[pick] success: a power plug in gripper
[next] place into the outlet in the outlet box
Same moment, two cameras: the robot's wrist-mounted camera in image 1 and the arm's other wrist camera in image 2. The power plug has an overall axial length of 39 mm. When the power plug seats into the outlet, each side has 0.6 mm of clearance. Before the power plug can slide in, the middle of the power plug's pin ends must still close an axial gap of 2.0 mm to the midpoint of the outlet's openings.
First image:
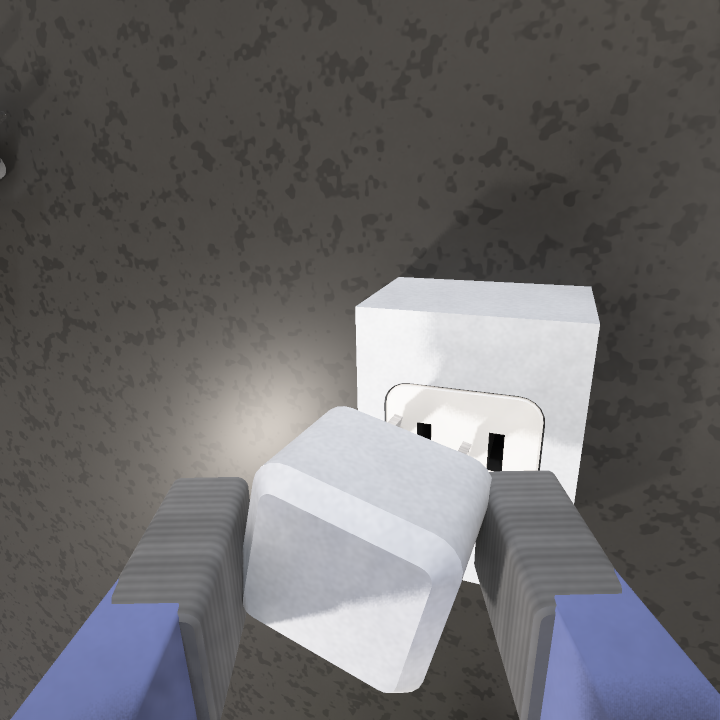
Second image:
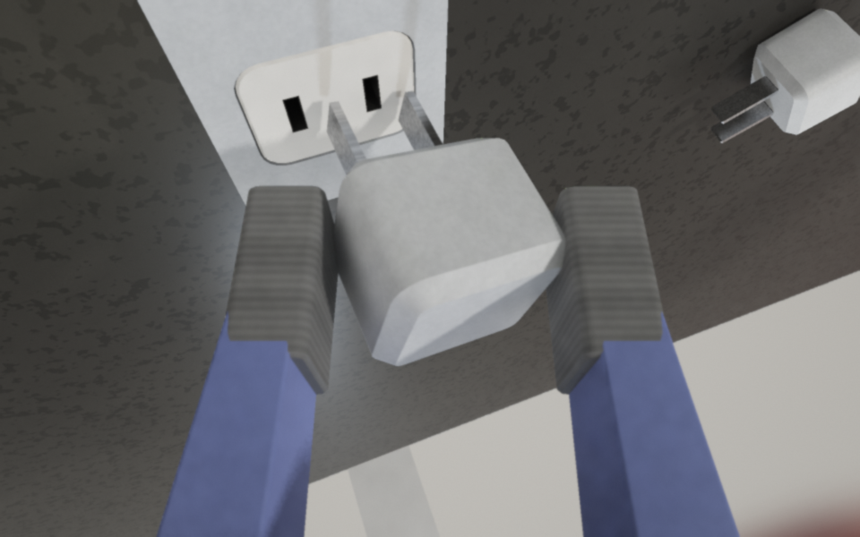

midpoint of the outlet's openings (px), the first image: x=458, y=447
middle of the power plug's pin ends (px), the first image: x=428, y=442
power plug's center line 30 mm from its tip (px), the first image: x=360, y=544
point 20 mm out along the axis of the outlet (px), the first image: x=434, y=513
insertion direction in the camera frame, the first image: [0.34, -0.33, 0.88]
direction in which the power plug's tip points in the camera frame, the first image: [0.40, -0.29, 0.87]
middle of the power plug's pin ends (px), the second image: x=369, y=109
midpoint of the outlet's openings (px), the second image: x=334, y=104
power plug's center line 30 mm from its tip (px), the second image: x=446, y=261
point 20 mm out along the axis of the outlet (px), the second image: x=372, y=201
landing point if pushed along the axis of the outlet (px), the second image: x=365, y=100
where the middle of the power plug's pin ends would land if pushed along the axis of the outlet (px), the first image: x=430, y=437
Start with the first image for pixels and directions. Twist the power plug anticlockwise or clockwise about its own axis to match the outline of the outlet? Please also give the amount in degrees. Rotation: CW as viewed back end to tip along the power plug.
anticlockwise, 13 degrees
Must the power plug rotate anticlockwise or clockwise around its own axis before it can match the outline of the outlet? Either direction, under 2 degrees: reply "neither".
anticlockwise
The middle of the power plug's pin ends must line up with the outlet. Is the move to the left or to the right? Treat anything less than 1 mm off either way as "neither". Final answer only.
right
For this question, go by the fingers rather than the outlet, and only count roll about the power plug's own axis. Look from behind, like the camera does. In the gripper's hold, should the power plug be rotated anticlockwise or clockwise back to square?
It should be rotated anticlockwise by 14 degrees.
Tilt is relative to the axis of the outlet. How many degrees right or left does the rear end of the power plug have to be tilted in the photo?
4° right.
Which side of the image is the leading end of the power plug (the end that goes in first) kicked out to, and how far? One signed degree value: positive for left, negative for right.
-4°
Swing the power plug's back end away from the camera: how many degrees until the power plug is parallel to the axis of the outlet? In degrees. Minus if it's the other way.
1
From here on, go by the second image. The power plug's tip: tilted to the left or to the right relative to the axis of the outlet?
left
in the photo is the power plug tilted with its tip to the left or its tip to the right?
left
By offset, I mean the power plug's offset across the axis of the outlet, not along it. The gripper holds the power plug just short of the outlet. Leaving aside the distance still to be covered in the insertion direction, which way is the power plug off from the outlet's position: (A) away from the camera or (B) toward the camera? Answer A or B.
A
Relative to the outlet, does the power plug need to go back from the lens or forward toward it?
Forward toward the lens, 2 mm.
